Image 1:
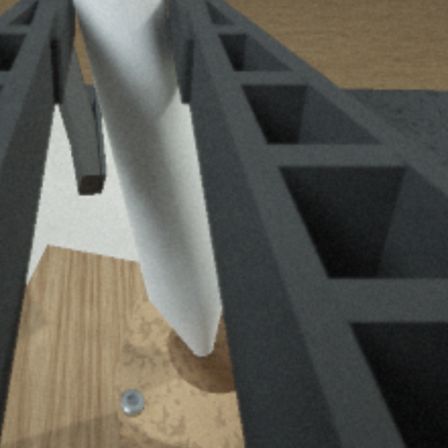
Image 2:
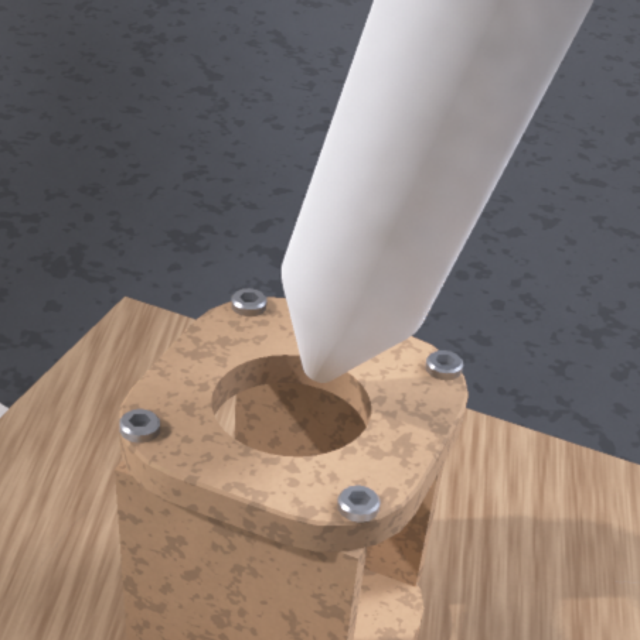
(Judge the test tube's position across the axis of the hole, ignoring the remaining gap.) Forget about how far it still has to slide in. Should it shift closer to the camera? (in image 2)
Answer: Yes

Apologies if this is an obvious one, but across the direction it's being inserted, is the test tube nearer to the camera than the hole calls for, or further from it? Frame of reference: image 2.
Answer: further

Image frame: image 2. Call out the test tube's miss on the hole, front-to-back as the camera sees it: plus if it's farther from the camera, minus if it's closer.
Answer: +2.8 mm

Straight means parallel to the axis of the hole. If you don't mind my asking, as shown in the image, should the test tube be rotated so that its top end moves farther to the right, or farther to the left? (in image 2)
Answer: Its top end should move 12° farther to the left.

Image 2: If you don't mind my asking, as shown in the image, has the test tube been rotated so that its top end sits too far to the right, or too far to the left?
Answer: Its top end sits 12° too far to the right.

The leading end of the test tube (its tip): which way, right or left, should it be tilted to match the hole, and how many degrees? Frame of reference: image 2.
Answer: Right, 12°

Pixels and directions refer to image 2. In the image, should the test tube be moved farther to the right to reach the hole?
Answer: No

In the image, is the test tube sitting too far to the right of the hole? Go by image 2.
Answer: Yes

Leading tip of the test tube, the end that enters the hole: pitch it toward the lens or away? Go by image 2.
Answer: Toward the lens

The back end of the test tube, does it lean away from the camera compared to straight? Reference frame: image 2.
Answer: No
